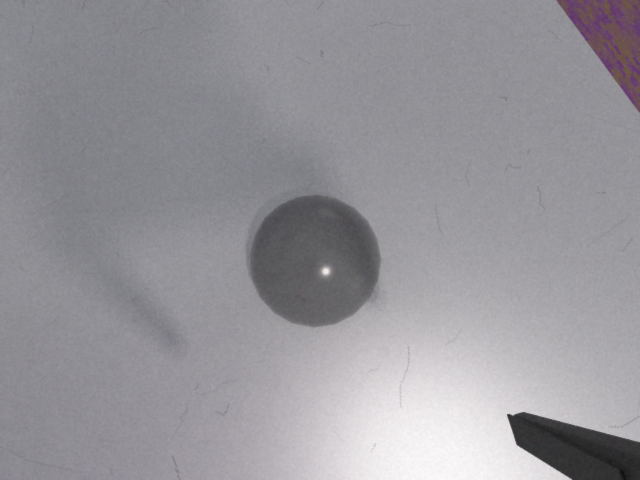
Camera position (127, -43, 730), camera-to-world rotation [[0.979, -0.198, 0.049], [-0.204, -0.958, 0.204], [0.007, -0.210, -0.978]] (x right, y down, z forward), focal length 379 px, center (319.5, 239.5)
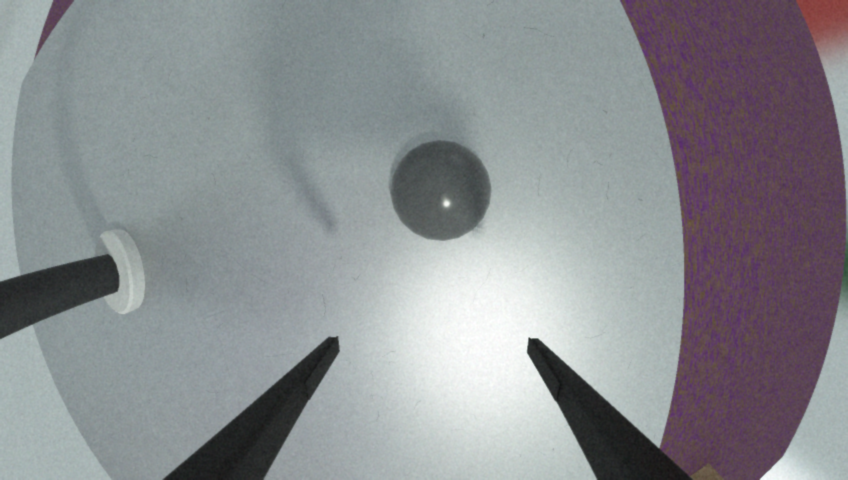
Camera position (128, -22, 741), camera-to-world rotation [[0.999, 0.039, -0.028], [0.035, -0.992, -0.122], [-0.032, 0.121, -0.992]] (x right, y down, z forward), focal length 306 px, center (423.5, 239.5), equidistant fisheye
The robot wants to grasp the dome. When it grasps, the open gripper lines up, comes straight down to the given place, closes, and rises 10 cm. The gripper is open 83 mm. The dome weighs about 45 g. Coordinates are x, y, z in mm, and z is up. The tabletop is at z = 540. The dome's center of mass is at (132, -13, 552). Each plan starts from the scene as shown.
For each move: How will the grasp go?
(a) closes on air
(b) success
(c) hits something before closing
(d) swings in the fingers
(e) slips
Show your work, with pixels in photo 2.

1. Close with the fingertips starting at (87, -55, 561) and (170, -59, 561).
Open fingertips: (364, 255) and (499, 267)
Their height above the table: 21 mm
Way in: clear.
Between the pads: nothing. They close 14 mm to the side of it.
Answer: a

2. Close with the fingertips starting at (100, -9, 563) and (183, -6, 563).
Open fingertips: (385, 180) and (525, 181)
Their height above the table: 23 mm
Way in: clear.
The fingers overlap it by 10 mm from their tips.
They meet a corner or a slope.
That's too steep for friction to hold.
Answer: e
